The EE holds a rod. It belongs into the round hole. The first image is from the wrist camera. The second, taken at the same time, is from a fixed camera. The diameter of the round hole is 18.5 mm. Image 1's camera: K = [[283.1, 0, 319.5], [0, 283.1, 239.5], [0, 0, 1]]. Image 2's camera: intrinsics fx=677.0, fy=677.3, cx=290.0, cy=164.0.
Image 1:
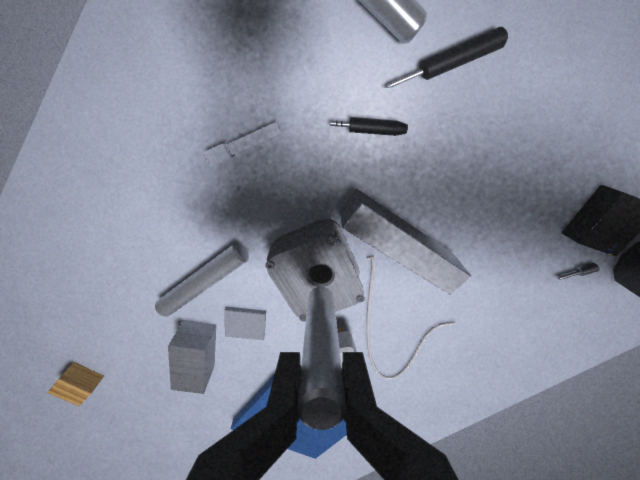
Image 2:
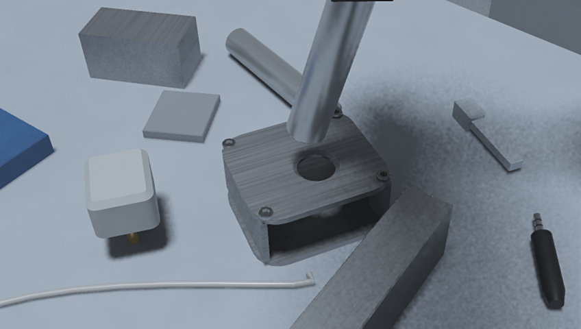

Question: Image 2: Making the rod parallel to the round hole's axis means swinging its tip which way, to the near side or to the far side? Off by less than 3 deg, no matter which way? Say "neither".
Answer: neither
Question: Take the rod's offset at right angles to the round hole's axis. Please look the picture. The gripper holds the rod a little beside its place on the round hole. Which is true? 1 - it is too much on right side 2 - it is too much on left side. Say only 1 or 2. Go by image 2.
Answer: 2
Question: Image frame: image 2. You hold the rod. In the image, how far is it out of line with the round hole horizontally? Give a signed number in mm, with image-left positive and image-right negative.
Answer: +5 mm
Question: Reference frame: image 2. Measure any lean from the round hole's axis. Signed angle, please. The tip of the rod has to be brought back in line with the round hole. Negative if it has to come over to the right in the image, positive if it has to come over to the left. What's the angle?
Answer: -15.8°
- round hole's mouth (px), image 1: [320, 275]
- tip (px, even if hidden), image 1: [320, 297]
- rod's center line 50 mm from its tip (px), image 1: [321, 335]
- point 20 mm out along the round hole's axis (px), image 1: [320, 292]
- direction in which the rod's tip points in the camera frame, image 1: [0.00, -0.21, 0.98]
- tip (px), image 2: [304, 133]
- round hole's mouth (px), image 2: [316, 165]
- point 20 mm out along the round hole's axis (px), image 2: [316, 132]
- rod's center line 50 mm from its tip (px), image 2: [336, 41]
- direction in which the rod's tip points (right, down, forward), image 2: [-0.24, 0.71, 0.66]
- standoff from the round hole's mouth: 20 mm
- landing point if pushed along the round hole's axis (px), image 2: [305, 165]
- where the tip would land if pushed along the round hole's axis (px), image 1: [320, 280]
